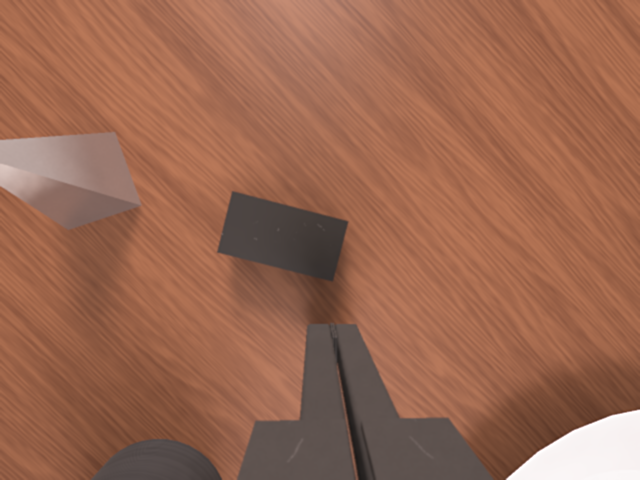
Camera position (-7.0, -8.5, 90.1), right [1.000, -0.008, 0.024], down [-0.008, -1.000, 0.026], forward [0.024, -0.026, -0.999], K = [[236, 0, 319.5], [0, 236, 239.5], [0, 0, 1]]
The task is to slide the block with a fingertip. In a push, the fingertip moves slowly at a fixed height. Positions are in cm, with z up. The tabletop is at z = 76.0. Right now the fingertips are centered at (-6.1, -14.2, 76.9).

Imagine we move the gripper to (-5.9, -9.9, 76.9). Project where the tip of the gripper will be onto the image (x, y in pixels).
(334, 259)

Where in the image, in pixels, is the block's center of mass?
(285, 236)

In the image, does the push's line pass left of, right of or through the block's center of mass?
Right of it

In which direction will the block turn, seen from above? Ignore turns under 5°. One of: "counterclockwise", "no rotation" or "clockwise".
counterclockwise
